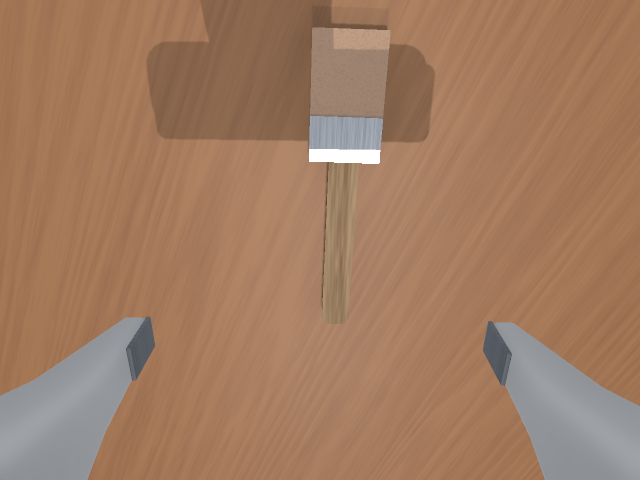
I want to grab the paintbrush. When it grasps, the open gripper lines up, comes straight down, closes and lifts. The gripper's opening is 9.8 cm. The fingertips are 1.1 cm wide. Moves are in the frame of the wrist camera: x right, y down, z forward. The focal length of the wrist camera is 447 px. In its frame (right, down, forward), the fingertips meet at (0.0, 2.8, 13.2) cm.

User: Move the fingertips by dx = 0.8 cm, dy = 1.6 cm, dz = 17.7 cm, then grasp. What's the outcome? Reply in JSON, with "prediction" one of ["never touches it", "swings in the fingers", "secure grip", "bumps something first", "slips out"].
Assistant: {"prediction": "secure grip"}

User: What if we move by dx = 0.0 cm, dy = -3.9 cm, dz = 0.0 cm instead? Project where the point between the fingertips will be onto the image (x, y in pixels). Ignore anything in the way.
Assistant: (319, 202)

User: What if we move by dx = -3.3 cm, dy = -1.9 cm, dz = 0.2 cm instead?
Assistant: (208, 267)
